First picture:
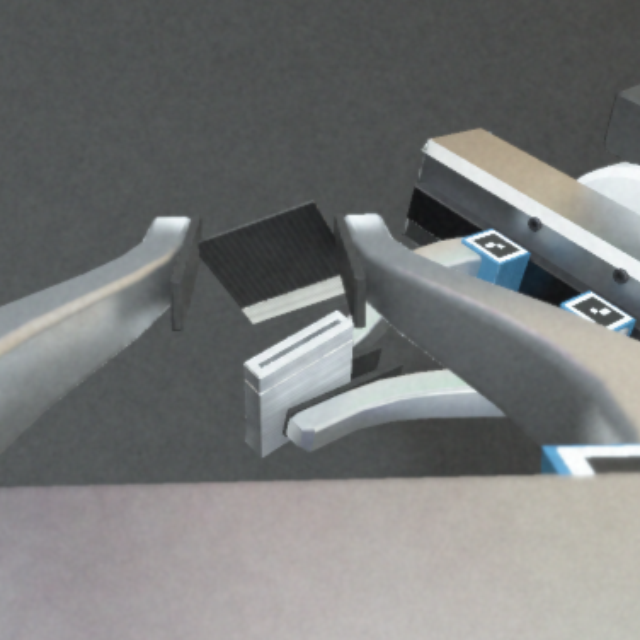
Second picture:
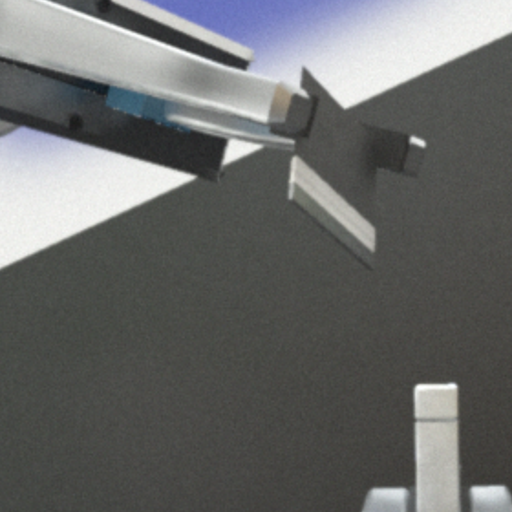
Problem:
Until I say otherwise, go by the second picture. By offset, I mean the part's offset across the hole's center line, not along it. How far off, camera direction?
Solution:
12.7 mm too far from the camera.
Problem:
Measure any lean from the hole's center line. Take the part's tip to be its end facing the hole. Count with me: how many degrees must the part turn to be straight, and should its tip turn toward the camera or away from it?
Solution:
26 degrees, away from the camera.
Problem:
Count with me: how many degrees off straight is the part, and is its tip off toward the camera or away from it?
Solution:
26 degrees, toward the camera.
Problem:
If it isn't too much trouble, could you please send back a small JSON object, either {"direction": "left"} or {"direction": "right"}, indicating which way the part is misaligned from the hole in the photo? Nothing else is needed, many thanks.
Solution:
{"direction": "left"}
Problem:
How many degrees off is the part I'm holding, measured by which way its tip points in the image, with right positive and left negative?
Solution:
-2°
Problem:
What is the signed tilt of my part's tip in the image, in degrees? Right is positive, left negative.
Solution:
-2°
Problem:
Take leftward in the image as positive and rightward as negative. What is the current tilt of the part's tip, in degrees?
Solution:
2°
